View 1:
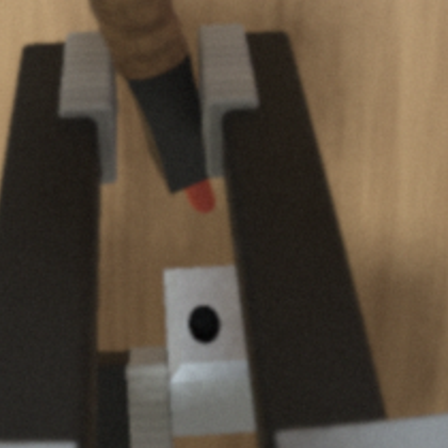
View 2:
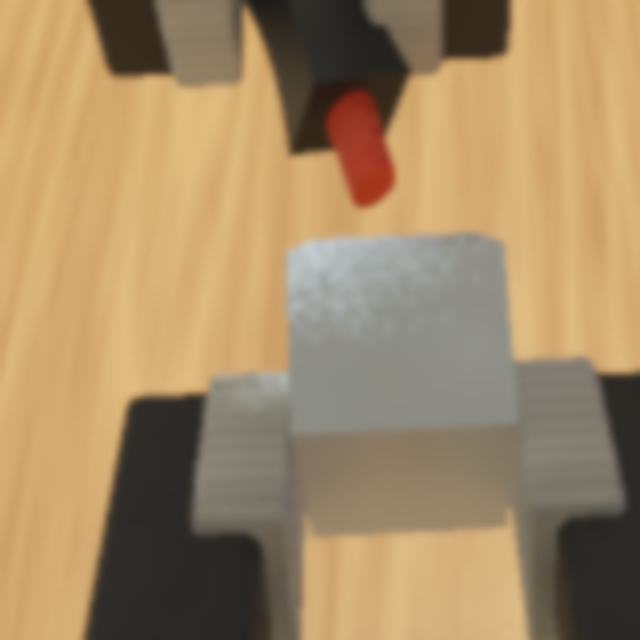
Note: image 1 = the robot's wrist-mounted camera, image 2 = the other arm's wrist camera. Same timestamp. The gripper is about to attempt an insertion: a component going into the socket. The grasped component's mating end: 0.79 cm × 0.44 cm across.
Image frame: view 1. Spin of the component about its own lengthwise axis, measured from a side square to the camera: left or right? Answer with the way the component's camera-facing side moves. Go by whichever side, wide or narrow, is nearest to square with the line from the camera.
right
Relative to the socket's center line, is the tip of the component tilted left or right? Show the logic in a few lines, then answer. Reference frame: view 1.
Tip at [202, 199]
30 mm back along its center line: [149, 54]
If it were straight, that would be at [199, 47]
The difference has a component of 50.2 px left
At about 6.68 px/mm, that's 50.2 / 6.68 = 7.5 mm
Its back end leans asin(7.5 / 30) = 14° that way, so its tip points right
=> right
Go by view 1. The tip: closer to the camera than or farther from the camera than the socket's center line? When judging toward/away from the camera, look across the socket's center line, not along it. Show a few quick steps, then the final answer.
View 1: tip at [202, 199], socket at [204, 324]
View 2: tip at [374, 187], socket at [368, 282]
Let g be the gap along the axis, d the offset away from view 1's camera, and s the offset to the right in view 1
s ≈ 0.0 mm
In view 1 it looks 20.8 mm out along the axis: 0.66 g + 0.75 d = 20.8
In view 2 it looks 9.0 mm out along the axis: 0.9 g - 0.43 d + 0.03 s = 9.0
Solving: g = 16.4 mm, d = 13.3 mm
=> farther
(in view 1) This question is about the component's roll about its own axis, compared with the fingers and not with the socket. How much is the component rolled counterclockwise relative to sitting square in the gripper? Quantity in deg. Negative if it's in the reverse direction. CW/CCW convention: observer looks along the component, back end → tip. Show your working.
Across its tip, its midline runs from [190, 204] to [214, 194]
Square in the fingers, that would run from [189, 202] to [215, 196]
So it's rolled about 15° counterclockwise
=> 15
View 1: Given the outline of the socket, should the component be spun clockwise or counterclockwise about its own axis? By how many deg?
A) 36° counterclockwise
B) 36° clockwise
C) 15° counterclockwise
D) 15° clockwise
D
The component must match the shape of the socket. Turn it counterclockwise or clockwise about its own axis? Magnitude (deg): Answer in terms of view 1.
clockwise, 15°
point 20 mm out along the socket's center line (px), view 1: [202, 238]
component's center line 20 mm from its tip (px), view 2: [318, 23]
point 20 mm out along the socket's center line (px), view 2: [360, 82]
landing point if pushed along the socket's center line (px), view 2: [381, 344]
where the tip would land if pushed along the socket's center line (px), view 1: [203, 268]
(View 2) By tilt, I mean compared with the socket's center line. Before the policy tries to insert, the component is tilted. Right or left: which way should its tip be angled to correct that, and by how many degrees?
Left, 14 degrees
